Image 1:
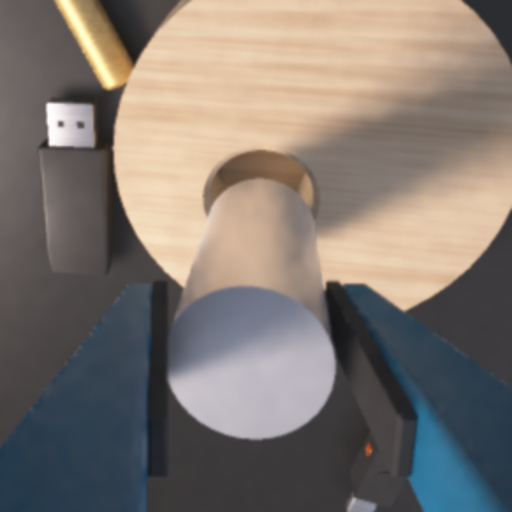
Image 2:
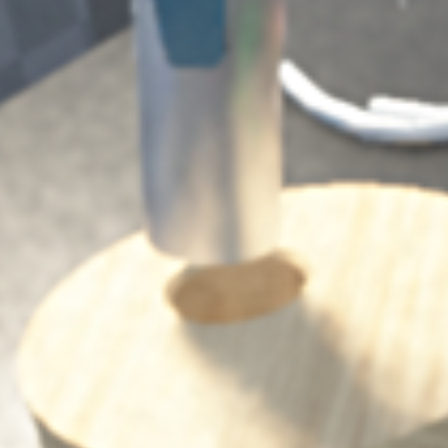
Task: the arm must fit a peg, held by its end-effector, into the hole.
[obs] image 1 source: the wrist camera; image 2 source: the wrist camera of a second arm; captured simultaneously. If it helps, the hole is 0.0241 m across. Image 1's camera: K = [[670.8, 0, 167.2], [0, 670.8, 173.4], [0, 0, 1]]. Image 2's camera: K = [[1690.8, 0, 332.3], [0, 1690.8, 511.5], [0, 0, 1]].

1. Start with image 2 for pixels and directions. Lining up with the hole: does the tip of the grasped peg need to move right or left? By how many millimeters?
Right, 2.3 mm
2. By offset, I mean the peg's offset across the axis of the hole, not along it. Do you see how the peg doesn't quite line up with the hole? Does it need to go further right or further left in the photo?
It needs to go further right.
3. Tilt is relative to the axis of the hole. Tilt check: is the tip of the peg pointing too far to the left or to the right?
left
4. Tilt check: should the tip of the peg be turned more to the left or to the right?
right
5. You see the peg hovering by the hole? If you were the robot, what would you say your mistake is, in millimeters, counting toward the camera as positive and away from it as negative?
-0.7 mm
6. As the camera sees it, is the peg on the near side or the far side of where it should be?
the far side
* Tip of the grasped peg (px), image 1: (260, 230)
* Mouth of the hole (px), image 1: (260, 200)
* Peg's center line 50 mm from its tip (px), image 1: (250, 340)
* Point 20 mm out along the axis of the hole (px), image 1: (260, 243)
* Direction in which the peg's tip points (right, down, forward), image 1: [0.16, -0.25, 0.96]
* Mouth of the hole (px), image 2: (237, 283)
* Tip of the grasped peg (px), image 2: (212, 232)
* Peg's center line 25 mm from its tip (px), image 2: (209, 93)
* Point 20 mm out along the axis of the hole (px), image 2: (215, 178)
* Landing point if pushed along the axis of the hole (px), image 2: (223, 284)
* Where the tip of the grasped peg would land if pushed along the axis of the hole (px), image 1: (260, 209)
